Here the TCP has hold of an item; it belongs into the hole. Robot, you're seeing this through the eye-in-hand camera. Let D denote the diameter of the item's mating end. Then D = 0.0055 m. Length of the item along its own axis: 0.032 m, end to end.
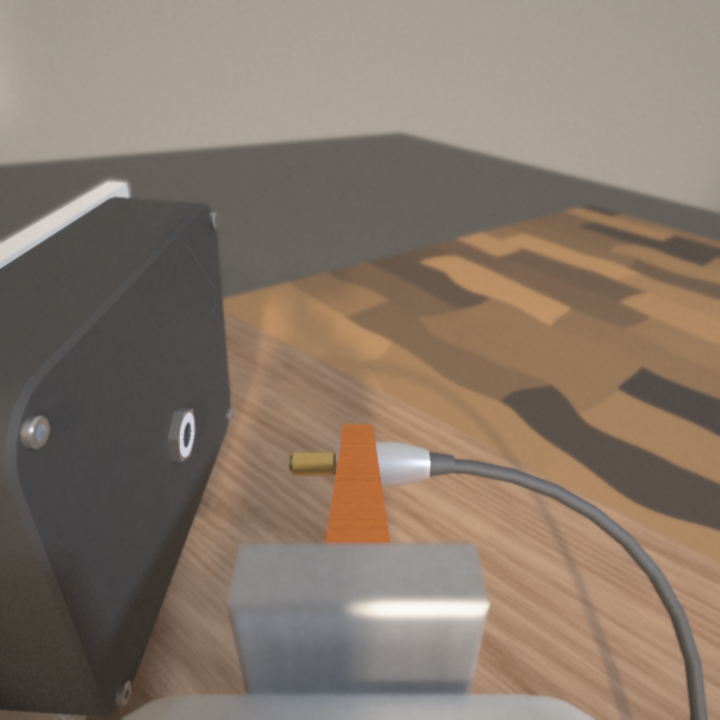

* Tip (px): [290, 464]
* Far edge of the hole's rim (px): [190, 435]
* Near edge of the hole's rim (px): [183, 434]
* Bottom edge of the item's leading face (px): [290, 472]
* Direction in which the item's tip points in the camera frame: [-1.00, 0.00, 0.00]
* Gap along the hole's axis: 24.1 mm
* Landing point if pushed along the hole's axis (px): [187, 457]
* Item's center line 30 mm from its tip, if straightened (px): [417, 472]

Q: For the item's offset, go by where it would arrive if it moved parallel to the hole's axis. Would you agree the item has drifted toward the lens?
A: No

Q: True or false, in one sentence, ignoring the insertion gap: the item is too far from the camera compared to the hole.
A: True, it is too far from the camera.

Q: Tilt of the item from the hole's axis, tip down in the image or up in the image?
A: Down

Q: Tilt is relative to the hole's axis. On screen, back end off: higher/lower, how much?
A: Higher, 4°
